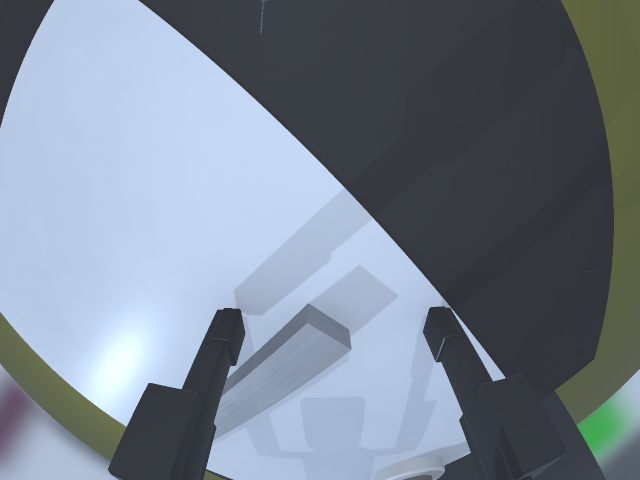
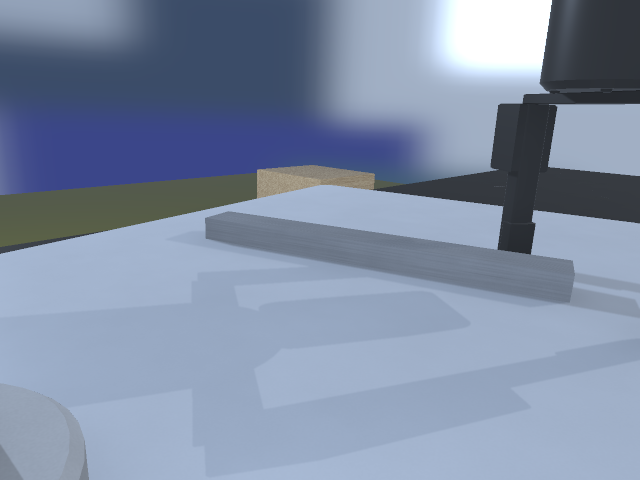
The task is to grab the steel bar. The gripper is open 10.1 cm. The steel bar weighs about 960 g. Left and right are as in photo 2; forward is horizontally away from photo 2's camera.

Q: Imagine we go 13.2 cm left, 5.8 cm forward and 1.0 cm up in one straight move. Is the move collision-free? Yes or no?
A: Yes
